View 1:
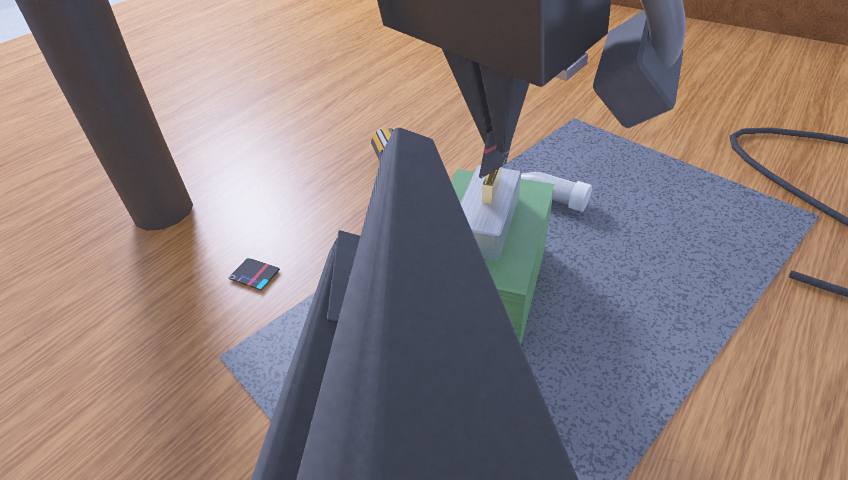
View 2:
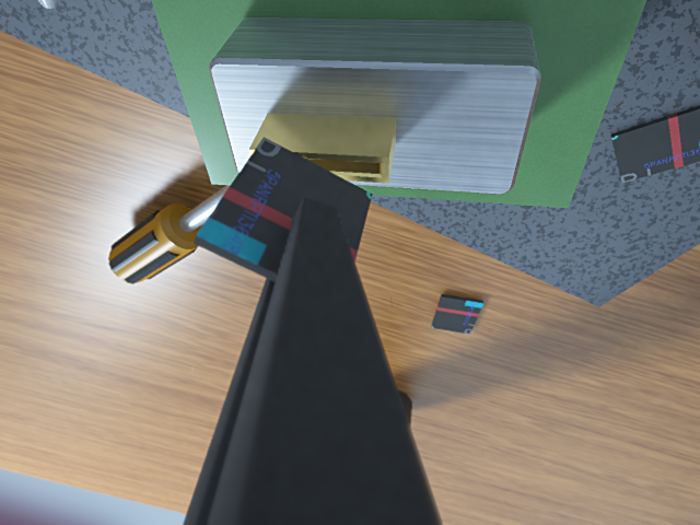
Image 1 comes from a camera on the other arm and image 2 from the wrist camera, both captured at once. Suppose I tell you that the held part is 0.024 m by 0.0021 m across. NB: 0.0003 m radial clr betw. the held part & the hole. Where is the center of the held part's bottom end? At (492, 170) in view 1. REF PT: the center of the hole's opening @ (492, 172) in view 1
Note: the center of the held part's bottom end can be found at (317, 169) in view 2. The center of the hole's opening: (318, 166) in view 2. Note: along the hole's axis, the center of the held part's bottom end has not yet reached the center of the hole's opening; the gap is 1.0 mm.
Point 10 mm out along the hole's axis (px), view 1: (493, 158)
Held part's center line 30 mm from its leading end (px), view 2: (273, 266)
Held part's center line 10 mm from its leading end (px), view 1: (495, 157)
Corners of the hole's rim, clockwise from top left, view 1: (495, 160), (499, 161), (490, 184), (485, 183)
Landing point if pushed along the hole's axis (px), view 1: (492, 172)
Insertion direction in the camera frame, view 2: [0.16, -0.74, 0.66]

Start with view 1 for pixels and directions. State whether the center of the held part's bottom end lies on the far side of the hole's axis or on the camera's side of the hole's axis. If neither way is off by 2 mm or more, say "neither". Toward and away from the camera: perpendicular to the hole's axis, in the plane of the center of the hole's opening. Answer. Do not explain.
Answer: neither

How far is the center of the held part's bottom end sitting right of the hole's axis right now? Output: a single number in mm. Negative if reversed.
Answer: 0.0
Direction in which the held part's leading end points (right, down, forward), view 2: [0.17, -0.64, 0.75]
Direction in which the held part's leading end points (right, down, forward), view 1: [-0.08, 0.70, 0.71]
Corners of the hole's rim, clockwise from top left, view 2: (258, 157), (379, 164), (379, 175), (261, 168)
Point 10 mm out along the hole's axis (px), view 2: (307, 198)

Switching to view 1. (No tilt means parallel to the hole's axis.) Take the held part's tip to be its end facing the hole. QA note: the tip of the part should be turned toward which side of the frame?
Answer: Right

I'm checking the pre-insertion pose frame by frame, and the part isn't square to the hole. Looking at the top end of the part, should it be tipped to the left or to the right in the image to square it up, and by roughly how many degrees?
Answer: To the left, about 7°
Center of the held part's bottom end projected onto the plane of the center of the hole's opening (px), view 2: (318, 166)

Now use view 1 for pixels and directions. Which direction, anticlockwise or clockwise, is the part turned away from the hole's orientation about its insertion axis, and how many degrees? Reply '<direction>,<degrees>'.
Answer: clockwise,28

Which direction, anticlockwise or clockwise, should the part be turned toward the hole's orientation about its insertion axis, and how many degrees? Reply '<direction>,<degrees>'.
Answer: anticlockwise,28
